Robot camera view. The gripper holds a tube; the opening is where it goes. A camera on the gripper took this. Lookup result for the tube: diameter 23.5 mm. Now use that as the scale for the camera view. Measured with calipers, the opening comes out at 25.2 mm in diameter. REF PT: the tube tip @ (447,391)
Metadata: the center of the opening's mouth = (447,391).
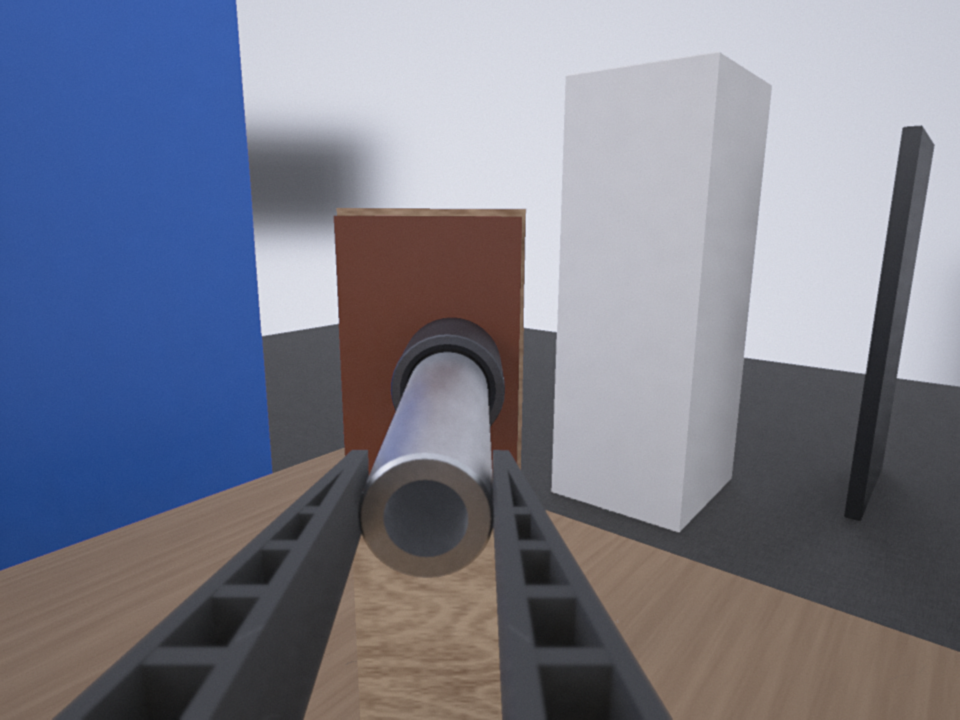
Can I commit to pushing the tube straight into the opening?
Yes. It's lined up and straight, so guide it straight in.
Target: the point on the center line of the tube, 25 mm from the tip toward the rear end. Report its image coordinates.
(443,417)
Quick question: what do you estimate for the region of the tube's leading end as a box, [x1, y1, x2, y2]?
[408, 352, 487, 428]
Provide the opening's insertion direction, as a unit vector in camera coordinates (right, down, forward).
[0.00, -0.23, 0.97]
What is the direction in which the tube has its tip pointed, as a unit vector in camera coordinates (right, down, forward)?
[0.00, -0.23, 0.97]
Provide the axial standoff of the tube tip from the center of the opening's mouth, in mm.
0.2
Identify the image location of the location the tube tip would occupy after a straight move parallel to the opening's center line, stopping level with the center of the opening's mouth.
(447,390)
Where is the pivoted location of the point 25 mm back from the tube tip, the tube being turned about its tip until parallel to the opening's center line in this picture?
(443,417)
